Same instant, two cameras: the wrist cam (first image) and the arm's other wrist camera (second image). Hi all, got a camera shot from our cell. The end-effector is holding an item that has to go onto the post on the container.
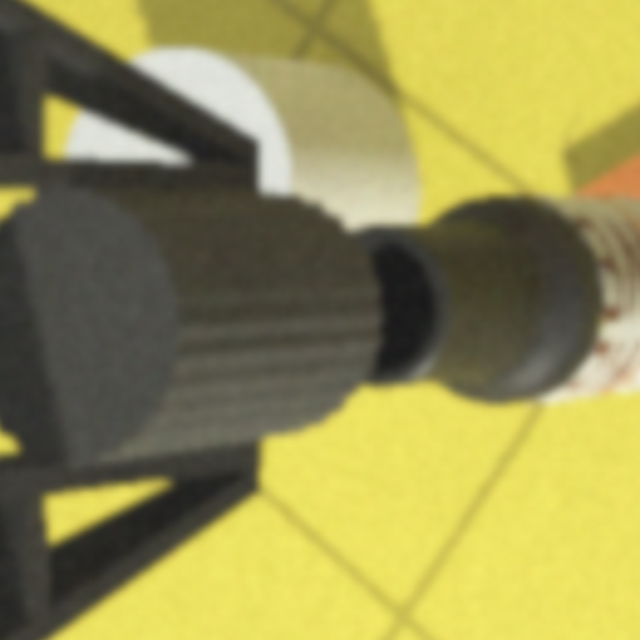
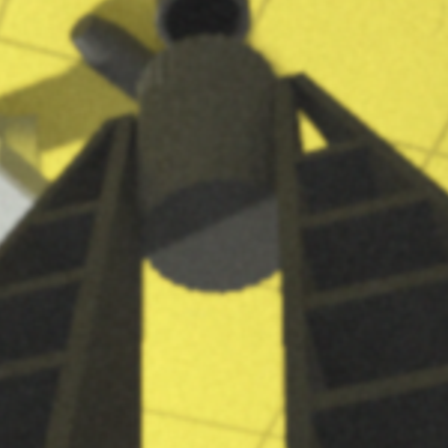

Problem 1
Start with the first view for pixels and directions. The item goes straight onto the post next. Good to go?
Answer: Yes. It's lined up and straight, so push it straight on.

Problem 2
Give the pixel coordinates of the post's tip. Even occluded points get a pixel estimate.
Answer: [375, 306]

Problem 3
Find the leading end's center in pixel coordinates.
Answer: [275, 313]

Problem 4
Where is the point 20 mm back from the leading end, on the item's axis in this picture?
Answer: [108, 323]

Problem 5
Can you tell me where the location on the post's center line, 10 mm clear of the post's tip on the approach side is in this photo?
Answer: [306, 310]

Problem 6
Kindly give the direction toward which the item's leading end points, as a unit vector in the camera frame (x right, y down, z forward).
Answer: [0.52, 0.00, 0.85]

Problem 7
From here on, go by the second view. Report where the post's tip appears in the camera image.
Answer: [204, 21]

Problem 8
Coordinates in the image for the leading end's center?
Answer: [208, 91]

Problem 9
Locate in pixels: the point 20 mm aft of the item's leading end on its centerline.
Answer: [217, 208]

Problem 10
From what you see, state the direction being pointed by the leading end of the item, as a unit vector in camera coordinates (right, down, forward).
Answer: [-0.05, -0.60, 0.80]

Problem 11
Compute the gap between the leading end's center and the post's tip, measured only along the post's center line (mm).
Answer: 14.2 mm

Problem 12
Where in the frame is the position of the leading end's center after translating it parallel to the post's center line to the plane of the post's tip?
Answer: [203, 21]

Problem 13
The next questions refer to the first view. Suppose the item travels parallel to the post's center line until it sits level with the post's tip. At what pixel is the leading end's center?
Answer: [375, 308]

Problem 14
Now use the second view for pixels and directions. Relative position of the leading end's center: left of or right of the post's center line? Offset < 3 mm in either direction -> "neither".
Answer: neither
